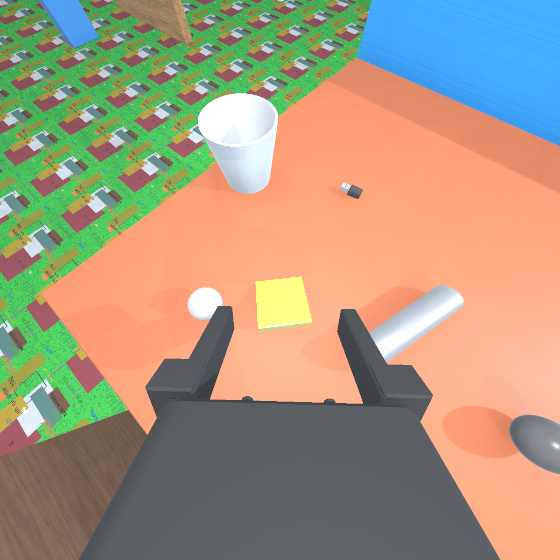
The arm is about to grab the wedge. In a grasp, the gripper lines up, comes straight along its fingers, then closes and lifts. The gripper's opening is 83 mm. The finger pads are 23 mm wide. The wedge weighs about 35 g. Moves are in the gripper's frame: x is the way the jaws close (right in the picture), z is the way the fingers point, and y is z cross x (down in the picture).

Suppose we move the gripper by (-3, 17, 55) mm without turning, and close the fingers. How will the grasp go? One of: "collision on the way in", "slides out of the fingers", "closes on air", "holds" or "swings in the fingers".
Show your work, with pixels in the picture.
Open fingertips: (243, 300) and (321, 302)
Their height above the table: 17 mm
Way in: clear.
The fingers overlap it by 17 mm from their tips.
Width at the pads: 56 mm
Once gripped, the pads press on it about 10° from head-on.
Weight: about 35 g
Center of mass: (282, 307)
The pads can hold that.
Answer: holds

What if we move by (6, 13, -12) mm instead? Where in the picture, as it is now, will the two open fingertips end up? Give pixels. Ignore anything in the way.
(239, 341) and (347, 344)

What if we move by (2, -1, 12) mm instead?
(238, 309) and (337, 311)

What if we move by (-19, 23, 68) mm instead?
(232, 299) and (304, 300)

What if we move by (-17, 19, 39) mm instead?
(227, 310) and (309, 312)

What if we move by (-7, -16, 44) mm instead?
(235, 276) and (322, 278)

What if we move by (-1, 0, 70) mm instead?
(246, 280) and (321, 282)

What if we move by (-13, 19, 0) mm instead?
(219, 335) and (319, 338)

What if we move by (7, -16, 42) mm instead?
(249, 278) and (337, 280)
